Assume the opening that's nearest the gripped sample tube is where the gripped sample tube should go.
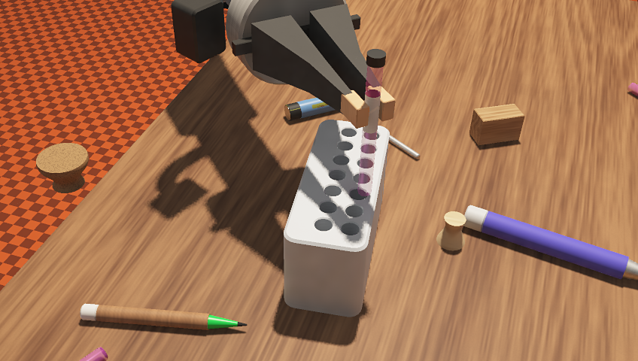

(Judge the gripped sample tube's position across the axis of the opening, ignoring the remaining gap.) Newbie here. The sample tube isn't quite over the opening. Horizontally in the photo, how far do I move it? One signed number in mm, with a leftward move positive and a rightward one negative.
+3.9 mm
